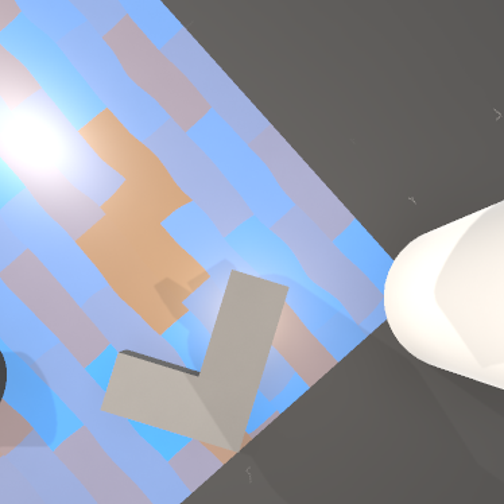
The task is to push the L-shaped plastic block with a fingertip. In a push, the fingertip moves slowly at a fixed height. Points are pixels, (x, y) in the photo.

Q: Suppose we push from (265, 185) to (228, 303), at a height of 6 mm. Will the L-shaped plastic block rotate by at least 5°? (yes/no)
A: no
